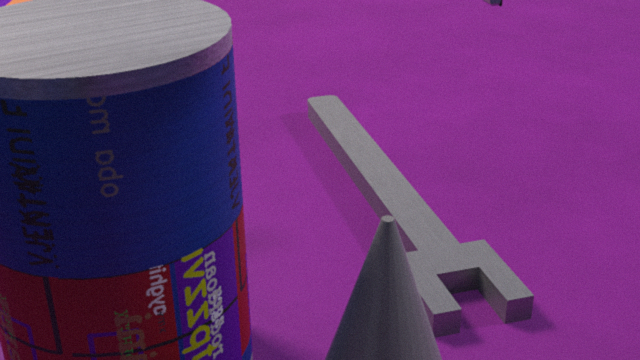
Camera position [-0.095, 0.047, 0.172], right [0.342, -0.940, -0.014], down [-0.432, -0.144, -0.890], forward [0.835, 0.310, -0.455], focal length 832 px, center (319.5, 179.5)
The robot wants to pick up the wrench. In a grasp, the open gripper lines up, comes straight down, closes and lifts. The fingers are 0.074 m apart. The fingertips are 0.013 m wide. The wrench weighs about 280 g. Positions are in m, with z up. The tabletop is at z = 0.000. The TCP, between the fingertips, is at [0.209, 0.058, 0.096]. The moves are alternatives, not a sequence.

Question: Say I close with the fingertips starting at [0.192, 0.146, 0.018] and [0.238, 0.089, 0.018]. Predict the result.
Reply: The fingers miss it, and close on air.

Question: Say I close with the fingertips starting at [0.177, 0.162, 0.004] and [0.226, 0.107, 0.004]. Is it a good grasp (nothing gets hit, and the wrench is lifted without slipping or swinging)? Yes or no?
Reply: Yes

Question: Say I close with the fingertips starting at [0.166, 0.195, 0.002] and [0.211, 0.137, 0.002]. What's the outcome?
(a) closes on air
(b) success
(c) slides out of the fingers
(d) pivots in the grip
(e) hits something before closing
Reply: e

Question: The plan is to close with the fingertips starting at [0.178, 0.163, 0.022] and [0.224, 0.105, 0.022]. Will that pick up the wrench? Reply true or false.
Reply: false

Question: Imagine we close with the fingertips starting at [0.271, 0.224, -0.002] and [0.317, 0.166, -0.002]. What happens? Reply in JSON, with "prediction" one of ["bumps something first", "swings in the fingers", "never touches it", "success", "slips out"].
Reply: {"prediction": "bumps something first"}
